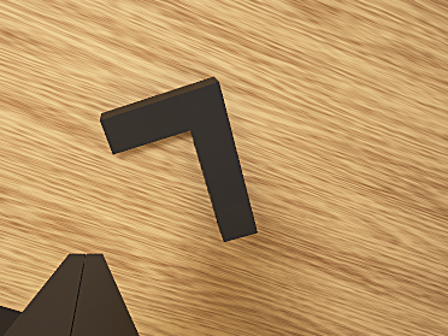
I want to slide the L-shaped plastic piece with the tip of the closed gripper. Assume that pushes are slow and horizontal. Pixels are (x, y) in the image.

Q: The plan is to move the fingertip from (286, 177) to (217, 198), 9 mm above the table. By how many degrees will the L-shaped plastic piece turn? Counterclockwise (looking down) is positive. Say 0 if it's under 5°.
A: -19
